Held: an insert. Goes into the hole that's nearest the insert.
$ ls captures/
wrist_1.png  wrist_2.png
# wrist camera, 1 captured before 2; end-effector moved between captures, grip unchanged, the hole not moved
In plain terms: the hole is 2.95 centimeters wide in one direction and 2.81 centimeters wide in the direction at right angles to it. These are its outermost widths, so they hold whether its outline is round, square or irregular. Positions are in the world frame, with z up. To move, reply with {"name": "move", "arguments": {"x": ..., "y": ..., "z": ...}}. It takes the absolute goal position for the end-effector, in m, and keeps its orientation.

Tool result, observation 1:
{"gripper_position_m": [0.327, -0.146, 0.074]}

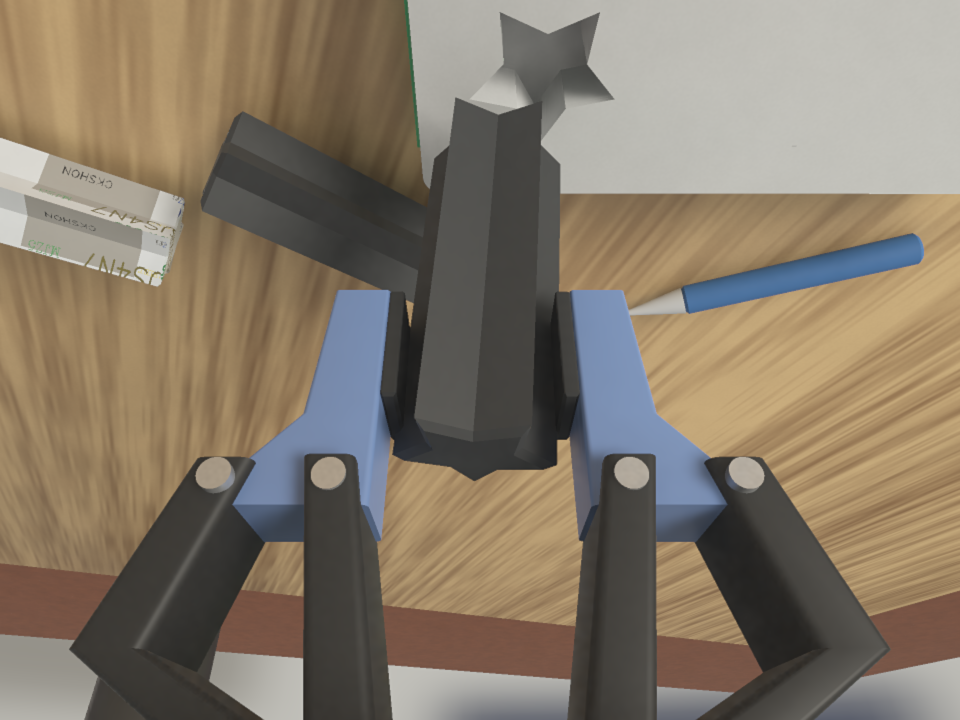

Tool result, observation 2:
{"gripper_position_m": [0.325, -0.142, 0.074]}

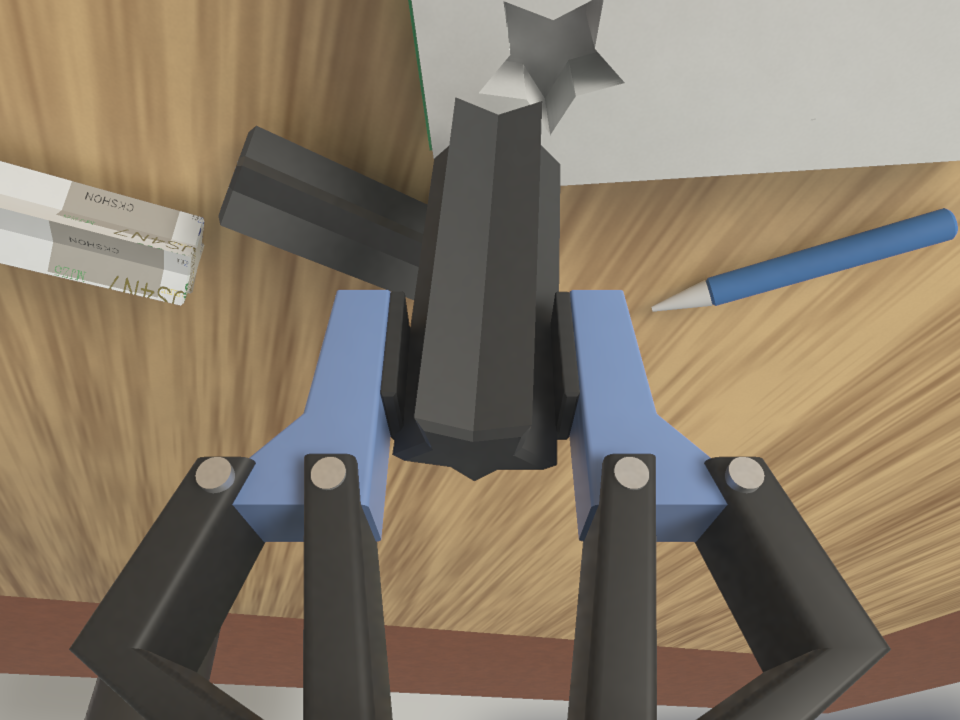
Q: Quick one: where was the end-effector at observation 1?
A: [0.327, -0.146, 0.074]
